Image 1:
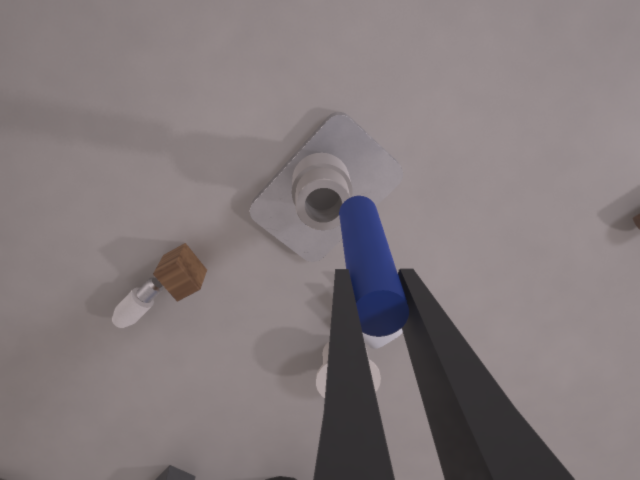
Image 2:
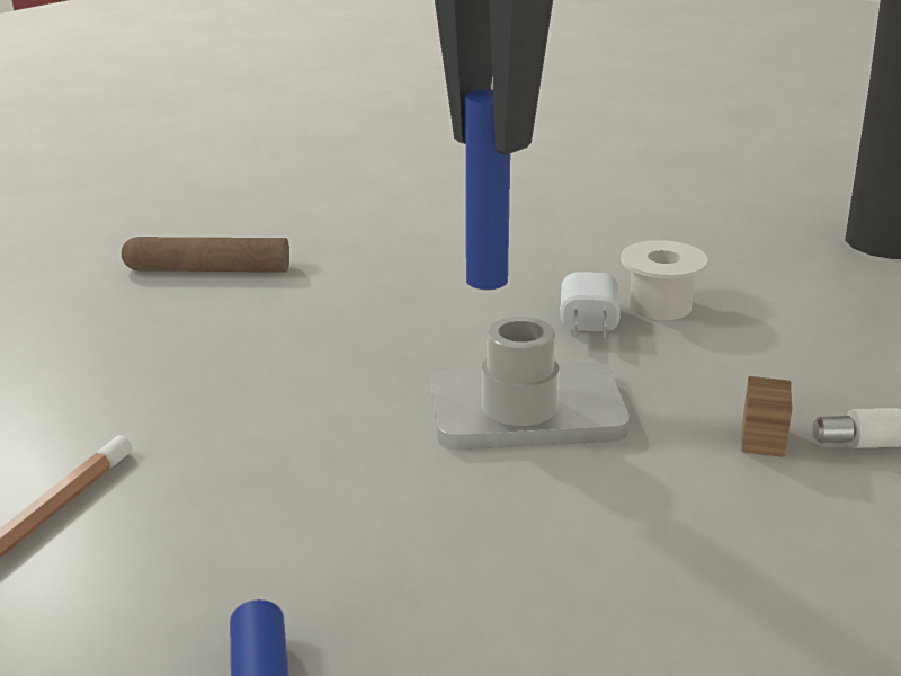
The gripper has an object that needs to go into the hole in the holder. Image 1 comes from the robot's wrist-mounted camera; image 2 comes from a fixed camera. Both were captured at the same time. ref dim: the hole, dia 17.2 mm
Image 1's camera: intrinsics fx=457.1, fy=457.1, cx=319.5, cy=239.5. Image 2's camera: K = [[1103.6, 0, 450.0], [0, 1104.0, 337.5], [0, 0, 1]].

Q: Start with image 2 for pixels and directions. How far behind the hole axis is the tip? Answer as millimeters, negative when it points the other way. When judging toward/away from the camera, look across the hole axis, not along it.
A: 5.7
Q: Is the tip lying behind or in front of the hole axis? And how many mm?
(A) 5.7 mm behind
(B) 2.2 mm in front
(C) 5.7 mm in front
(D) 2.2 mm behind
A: A
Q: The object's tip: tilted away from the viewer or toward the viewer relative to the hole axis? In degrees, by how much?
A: 2 degrees away
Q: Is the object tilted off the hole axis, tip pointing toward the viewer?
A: no
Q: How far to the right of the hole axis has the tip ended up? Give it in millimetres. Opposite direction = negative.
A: -13.0
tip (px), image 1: (358,213)
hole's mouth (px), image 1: (323,205)
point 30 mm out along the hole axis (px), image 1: (326,235)
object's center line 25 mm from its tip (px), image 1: (364,240)
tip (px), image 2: (487,280)
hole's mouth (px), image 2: (521,331)
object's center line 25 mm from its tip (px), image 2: (487,218)
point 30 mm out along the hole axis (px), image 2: (522,258)
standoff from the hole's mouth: 18.3 mm
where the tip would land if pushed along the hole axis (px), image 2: (486,324)
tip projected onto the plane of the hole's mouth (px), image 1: (353,196)
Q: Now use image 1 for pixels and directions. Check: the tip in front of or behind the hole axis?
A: in front
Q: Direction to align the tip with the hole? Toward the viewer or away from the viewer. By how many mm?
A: 1.5 mm away
